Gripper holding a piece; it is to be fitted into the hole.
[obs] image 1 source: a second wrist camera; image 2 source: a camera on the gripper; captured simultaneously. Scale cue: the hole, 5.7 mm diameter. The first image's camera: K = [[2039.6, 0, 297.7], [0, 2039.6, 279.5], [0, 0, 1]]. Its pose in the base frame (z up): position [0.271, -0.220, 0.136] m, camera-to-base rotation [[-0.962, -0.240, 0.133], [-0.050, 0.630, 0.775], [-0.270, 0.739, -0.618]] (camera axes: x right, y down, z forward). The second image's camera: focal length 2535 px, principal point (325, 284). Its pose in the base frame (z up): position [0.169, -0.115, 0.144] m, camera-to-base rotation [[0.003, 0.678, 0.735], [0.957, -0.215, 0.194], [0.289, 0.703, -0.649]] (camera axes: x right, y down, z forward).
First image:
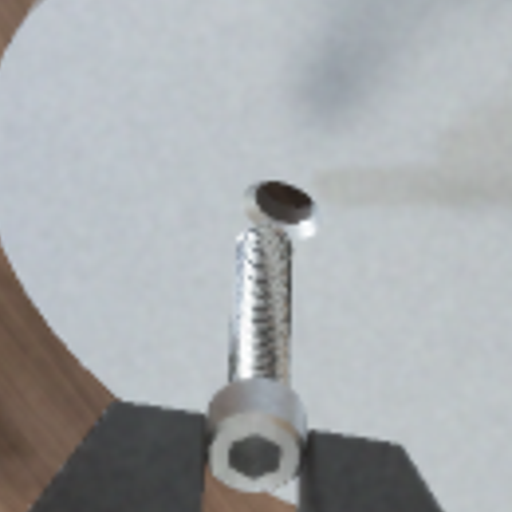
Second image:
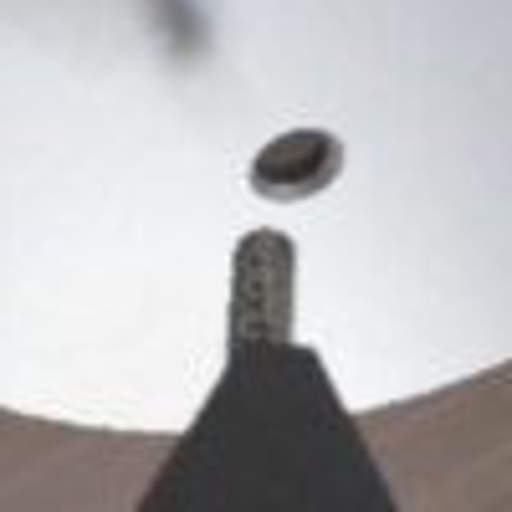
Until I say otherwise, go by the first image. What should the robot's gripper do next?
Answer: Tilt the piece's back end 9.9° to the left and 19.7° further from the camera, pivoting on its tip. Move the piece 5 mm further from the camera. Then push it straight in.
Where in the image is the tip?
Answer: (264, 245)
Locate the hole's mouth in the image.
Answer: (281, 210)
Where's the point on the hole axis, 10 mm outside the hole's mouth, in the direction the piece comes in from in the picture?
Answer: (250, 291)
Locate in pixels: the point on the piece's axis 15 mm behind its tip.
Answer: (259, 346)
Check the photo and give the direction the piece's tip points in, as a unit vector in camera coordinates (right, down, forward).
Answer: [0.01, -0.56, 0.83]
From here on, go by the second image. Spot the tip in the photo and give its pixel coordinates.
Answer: (265, 253)
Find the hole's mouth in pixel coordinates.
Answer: (296, 165)
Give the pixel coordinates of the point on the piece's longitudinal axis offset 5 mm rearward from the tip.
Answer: (263, 293)
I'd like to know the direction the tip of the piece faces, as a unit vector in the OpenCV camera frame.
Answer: [0.01, -0.56, 0.83]
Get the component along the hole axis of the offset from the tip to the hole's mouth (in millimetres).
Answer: 8
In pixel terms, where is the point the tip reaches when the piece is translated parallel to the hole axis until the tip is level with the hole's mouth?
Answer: (233, 172)
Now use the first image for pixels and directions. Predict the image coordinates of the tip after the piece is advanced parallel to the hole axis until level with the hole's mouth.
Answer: (290, 177)
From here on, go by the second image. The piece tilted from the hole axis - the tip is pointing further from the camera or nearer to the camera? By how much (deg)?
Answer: 17.8° further
